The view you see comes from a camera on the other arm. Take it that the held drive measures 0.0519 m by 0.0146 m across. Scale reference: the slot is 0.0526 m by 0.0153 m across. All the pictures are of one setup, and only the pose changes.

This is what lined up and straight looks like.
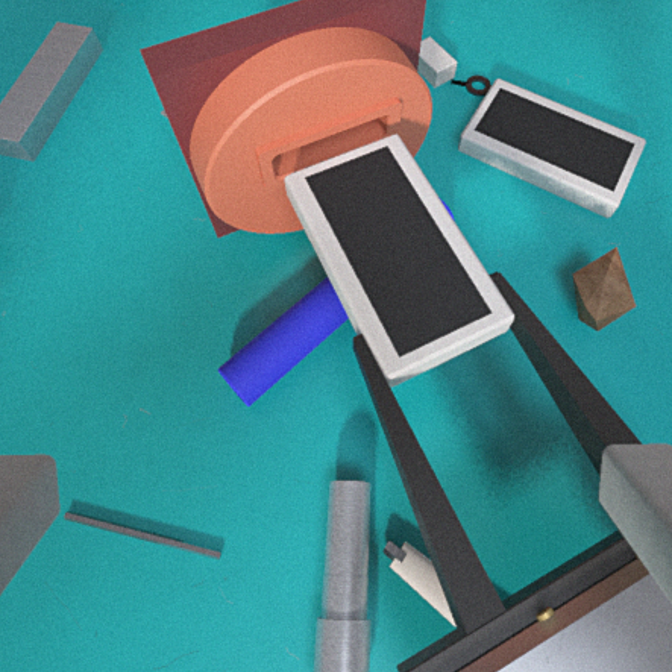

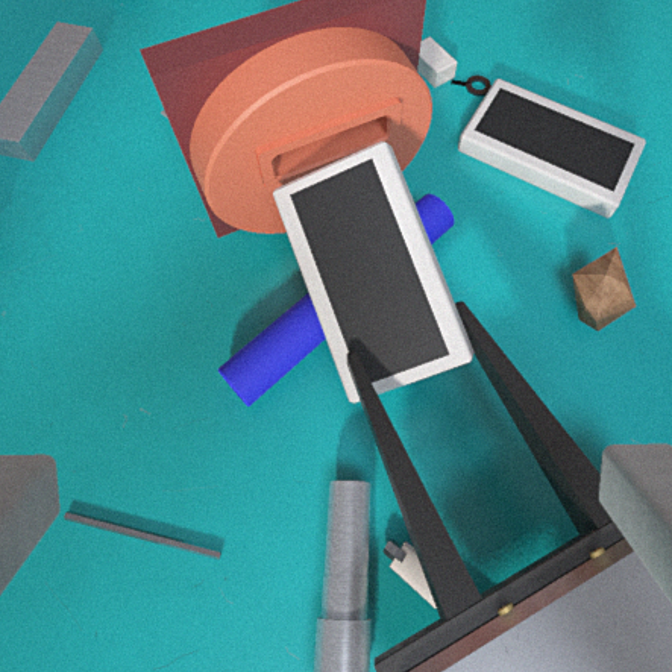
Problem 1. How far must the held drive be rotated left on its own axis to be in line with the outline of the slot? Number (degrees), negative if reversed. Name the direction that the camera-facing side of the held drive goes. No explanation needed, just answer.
-24.5
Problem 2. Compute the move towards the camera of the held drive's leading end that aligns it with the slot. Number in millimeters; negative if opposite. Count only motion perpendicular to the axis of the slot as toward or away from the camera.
-3
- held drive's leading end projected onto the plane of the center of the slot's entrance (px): (321, 150)

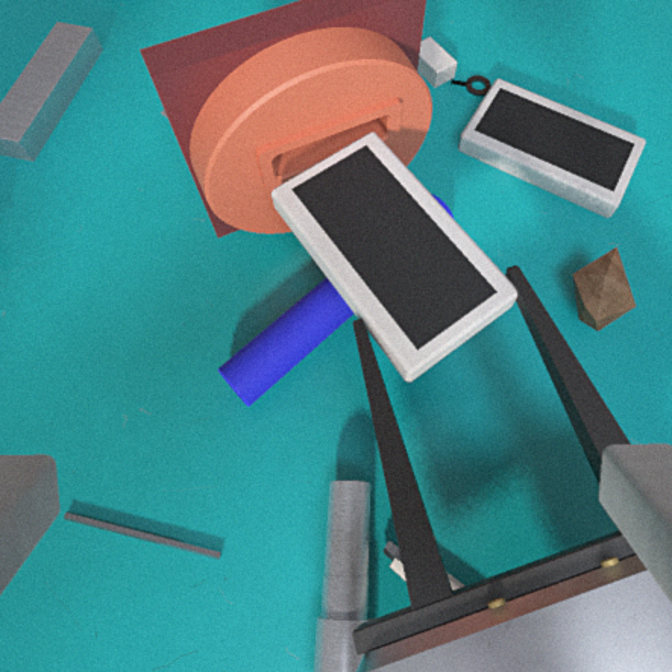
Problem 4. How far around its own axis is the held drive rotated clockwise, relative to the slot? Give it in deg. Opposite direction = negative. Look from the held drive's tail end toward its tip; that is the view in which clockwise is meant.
-1.6
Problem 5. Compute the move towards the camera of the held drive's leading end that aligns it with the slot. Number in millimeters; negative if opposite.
+1
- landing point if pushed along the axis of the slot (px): (317, 157)

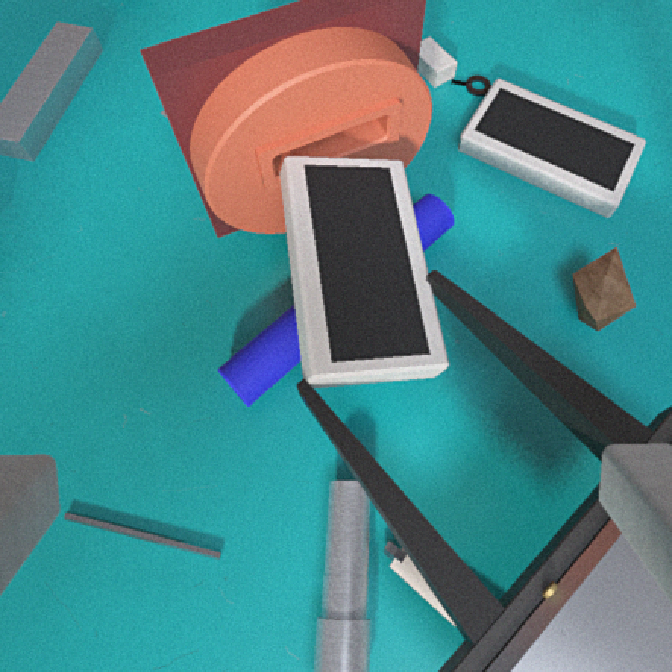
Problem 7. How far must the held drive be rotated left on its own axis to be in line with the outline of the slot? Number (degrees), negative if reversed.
+15.5
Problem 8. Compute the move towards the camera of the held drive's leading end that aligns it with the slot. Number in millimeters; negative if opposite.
+4
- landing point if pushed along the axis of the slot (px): (334, 153)

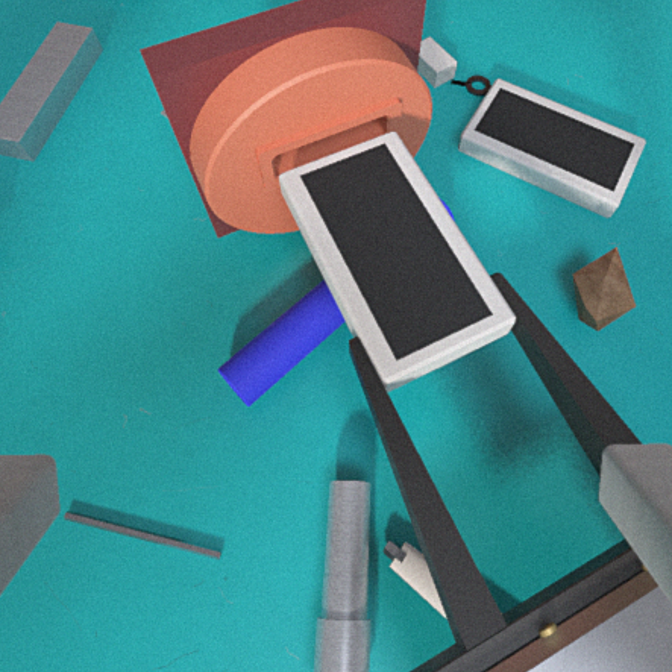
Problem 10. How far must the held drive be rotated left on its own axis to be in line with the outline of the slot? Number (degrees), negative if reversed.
0.0
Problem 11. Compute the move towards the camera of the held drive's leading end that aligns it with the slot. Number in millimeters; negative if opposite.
-6
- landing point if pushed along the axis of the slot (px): (327, 141)

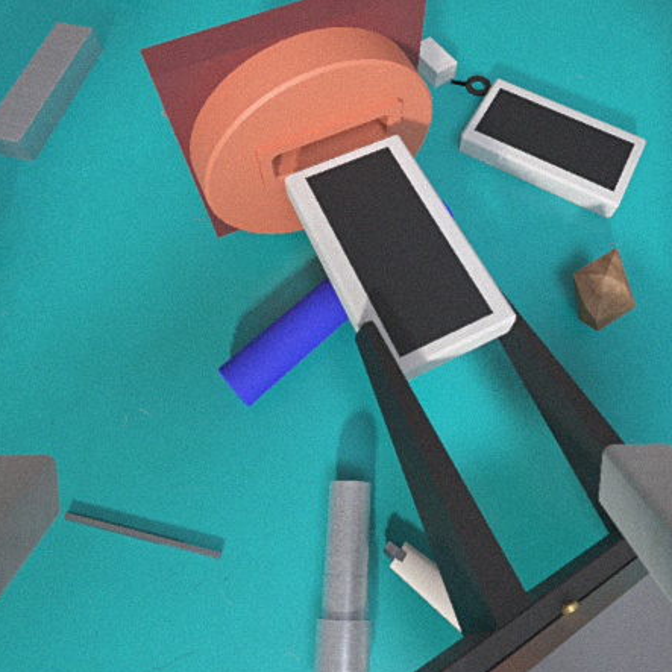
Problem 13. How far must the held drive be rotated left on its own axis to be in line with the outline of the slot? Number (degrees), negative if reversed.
0.0
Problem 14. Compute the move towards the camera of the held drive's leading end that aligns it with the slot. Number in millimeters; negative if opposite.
0
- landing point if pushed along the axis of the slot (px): (333, 147)

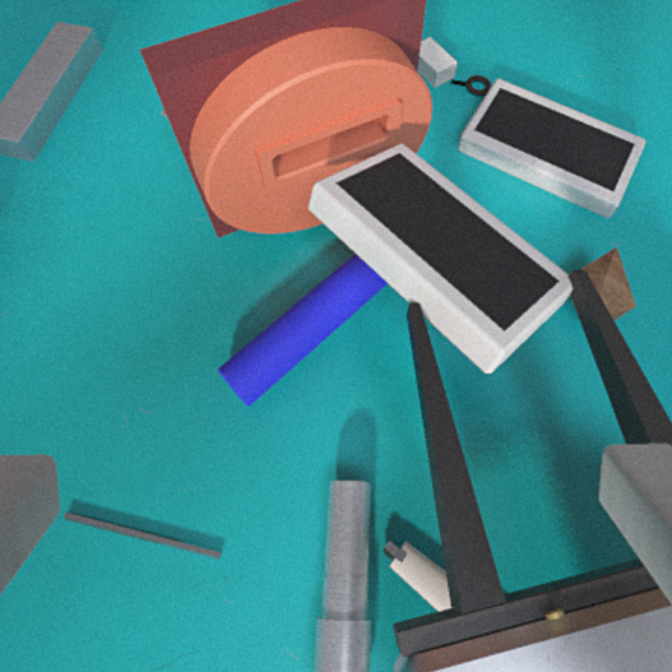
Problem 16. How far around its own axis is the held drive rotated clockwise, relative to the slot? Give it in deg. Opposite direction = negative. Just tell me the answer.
+19.4
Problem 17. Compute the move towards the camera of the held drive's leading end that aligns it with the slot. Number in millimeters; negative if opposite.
-4
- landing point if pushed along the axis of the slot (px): (336, 139)

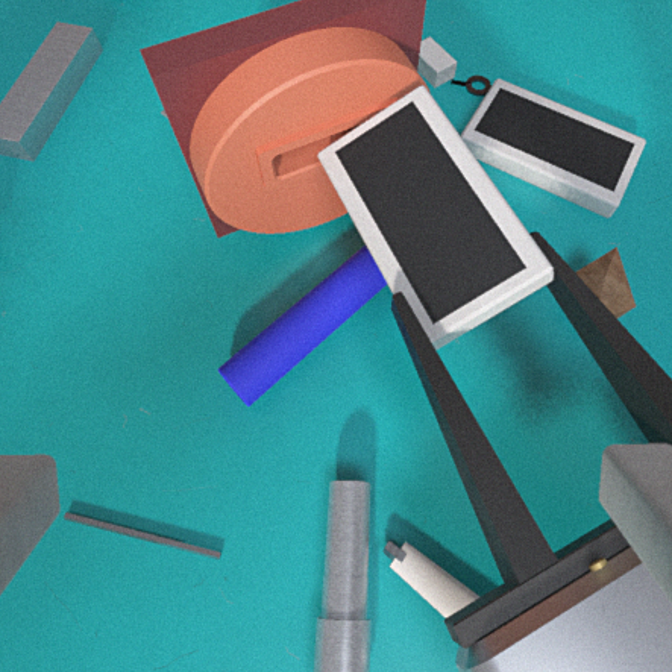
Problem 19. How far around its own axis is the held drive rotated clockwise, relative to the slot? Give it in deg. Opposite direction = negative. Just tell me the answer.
-22.0
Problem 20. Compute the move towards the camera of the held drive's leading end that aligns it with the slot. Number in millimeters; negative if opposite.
-4
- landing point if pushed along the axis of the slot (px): (369, 119)
